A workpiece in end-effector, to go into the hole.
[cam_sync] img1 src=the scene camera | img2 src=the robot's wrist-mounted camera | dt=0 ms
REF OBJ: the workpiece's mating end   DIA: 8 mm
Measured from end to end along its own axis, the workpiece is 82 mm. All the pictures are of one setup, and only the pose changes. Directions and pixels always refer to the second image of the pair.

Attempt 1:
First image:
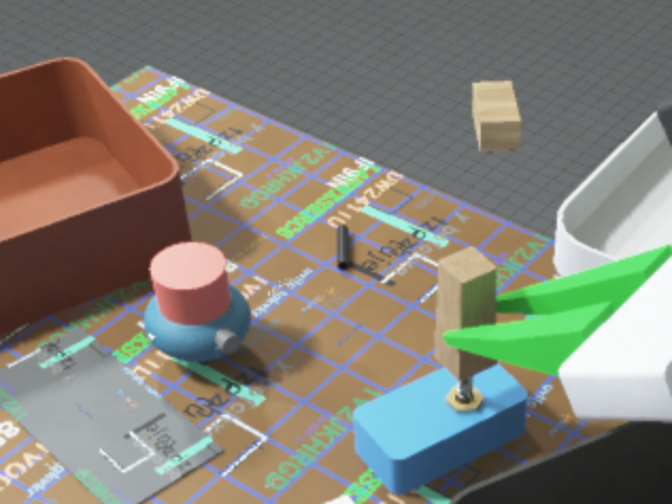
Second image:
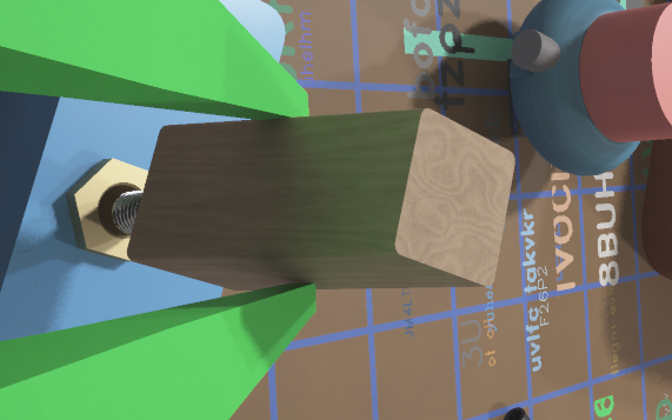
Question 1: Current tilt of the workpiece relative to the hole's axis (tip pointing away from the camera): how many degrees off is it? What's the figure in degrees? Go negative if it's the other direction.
0
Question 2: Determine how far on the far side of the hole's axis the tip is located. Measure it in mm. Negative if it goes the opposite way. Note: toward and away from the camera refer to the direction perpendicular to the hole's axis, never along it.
0.2
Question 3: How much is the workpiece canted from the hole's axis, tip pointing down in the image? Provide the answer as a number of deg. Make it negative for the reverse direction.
0
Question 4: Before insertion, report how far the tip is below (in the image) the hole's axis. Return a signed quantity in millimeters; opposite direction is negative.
0.5
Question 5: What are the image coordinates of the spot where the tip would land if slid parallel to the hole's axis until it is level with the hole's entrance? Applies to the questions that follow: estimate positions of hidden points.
(125, 213)

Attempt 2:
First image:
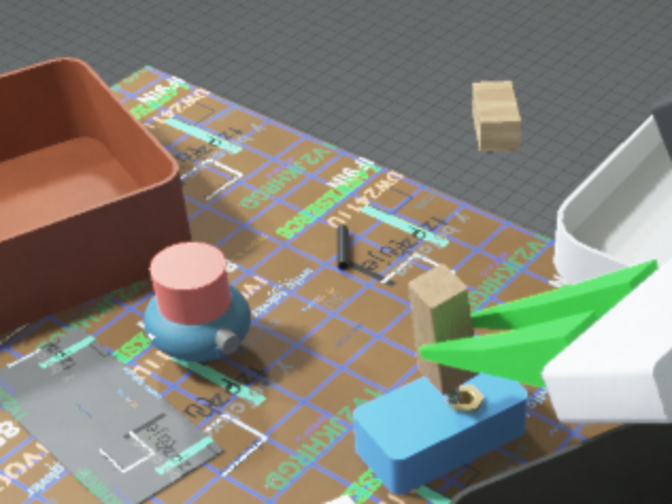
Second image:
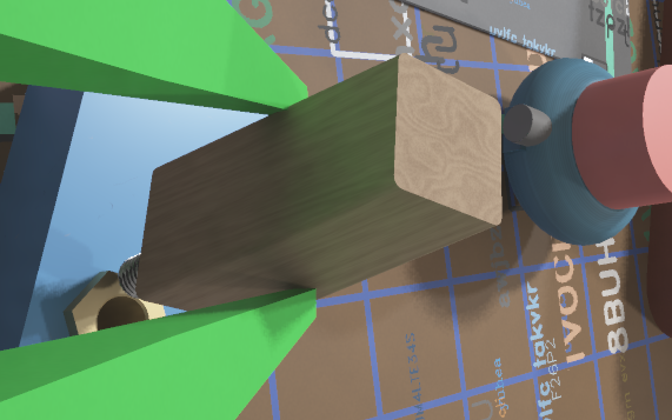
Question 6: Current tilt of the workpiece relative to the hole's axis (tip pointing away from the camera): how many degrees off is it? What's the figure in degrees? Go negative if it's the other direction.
0
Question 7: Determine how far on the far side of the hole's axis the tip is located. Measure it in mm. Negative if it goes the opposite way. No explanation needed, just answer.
1.6
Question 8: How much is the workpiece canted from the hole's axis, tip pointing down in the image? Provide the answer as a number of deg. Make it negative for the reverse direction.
9
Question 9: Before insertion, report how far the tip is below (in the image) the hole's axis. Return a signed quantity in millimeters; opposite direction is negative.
-7.6
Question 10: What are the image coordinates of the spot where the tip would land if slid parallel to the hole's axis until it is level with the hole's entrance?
(127, 279)

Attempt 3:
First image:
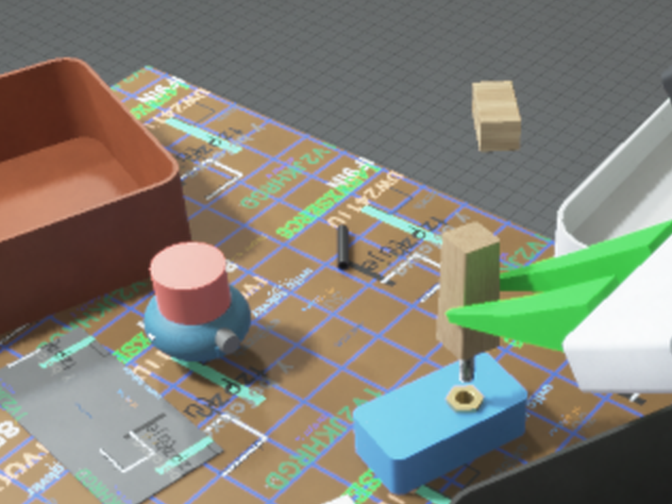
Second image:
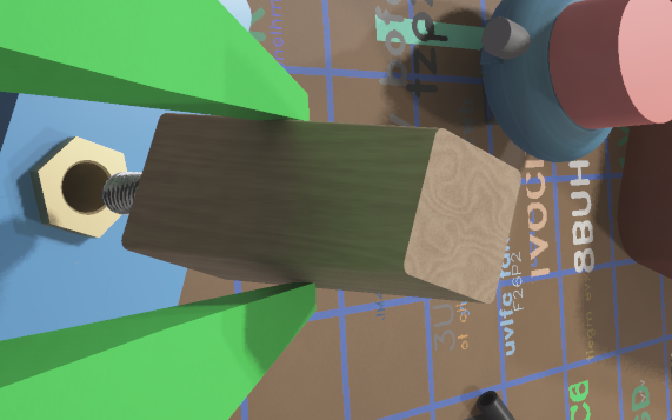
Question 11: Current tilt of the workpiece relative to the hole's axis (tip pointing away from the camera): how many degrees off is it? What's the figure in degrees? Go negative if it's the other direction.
-2
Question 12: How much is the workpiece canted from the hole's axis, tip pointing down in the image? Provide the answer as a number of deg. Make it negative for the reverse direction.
-4
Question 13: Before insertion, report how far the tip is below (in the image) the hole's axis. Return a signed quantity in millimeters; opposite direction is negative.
1.5
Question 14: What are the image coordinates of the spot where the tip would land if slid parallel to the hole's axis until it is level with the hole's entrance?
(88, 195)

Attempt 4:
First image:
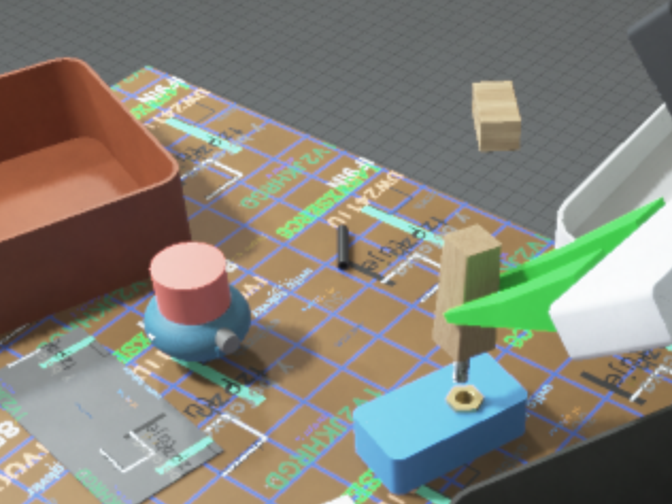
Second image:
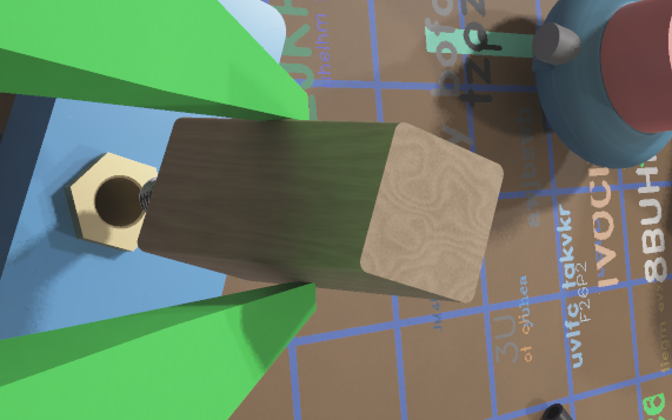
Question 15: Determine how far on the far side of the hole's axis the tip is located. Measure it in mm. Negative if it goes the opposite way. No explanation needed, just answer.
2.7
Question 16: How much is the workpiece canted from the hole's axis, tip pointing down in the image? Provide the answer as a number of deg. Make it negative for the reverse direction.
-5
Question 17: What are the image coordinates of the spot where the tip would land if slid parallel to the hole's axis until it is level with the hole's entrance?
(134, 200)

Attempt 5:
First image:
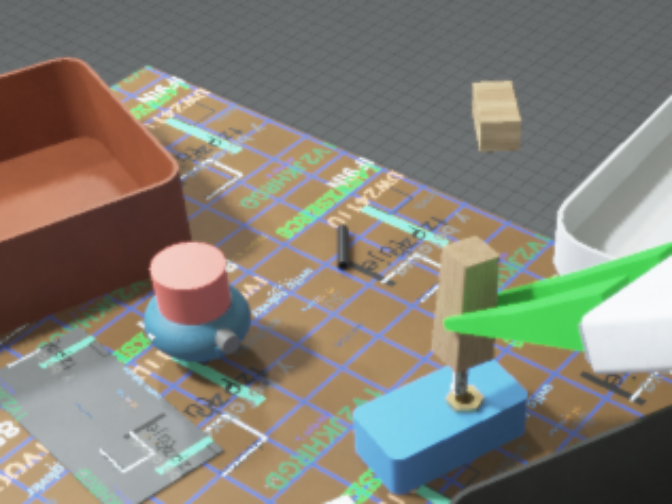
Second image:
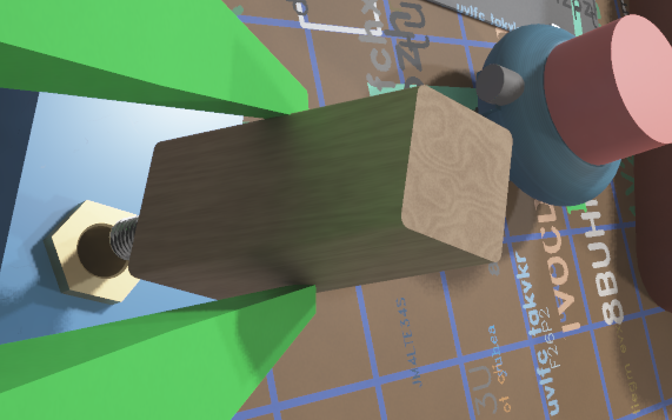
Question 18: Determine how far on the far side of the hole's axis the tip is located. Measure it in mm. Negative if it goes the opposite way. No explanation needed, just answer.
2.8
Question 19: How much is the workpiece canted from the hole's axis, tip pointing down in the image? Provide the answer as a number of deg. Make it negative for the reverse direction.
-6
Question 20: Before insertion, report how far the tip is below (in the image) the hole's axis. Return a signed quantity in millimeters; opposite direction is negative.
-0.3
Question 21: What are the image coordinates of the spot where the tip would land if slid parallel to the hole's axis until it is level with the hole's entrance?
(116, 244)
